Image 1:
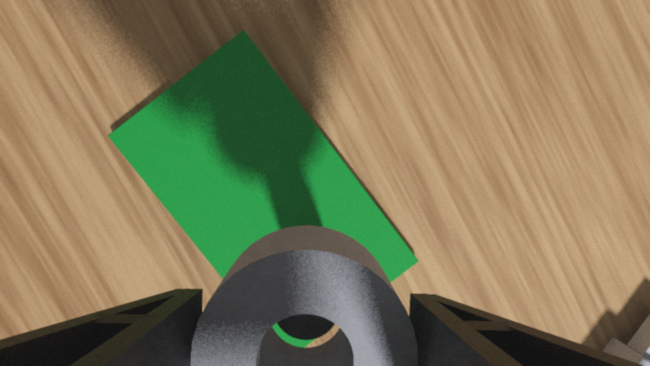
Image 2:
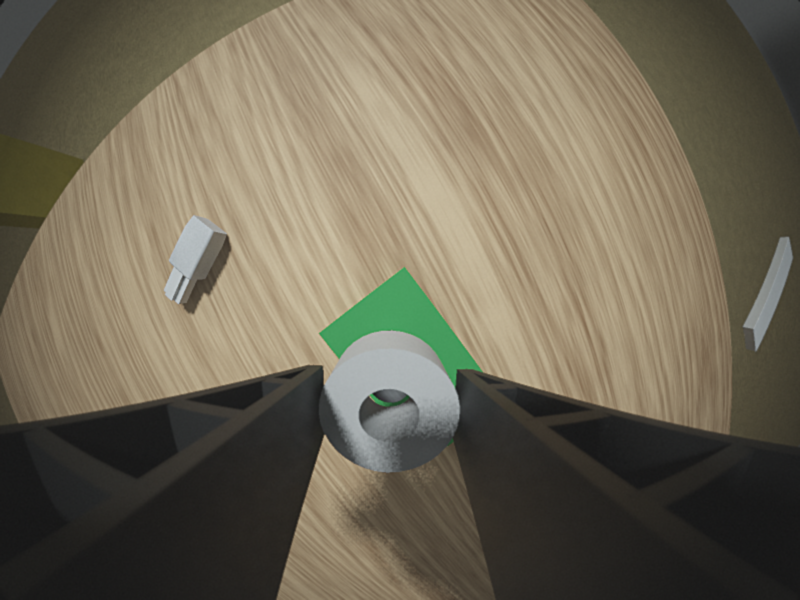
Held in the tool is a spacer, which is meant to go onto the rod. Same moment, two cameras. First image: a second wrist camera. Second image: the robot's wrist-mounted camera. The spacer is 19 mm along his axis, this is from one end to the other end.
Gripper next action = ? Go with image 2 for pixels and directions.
It's lined up and straight, so push it straight on.

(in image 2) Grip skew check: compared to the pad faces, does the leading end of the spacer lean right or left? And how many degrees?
0 degrees
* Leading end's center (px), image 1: (306, 311)
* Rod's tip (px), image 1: (306, 307)
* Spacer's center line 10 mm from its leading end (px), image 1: (305, 334)
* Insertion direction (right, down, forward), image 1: [-0.03, -0.08, 1.00]
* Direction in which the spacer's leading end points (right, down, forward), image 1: [-0.03, -0.08, 1.00]
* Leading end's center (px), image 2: (389, 385)
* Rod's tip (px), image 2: (389, 383)
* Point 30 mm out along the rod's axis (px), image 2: (388, 441)
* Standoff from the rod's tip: 1.4 mm
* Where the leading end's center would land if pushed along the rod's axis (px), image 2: (389, 383)
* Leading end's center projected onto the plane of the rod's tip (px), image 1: (306, 308)
